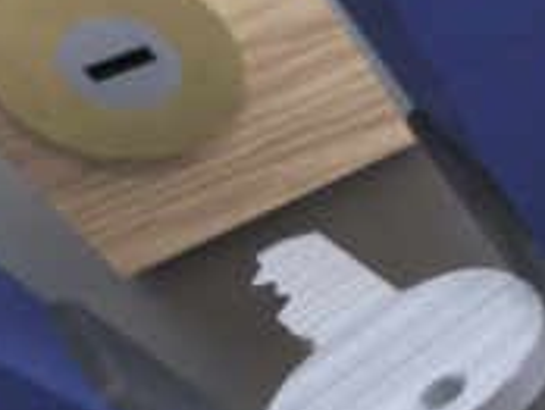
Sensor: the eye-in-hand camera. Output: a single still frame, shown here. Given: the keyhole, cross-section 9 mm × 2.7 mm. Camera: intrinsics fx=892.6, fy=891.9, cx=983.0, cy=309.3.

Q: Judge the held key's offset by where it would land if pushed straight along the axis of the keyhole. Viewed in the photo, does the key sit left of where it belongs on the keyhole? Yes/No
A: No

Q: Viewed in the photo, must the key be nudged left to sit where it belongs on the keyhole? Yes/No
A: Yes

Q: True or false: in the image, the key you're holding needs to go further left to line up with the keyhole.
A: True

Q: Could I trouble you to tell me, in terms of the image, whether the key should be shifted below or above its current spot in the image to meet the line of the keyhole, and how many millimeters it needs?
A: Above, 4.0 mm

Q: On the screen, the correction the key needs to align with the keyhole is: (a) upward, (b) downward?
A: (a) upward

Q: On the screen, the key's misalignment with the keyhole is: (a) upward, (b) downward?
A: (b) downward

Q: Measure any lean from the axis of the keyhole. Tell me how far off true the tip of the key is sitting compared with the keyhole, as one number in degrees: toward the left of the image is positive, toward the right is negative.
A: 6°
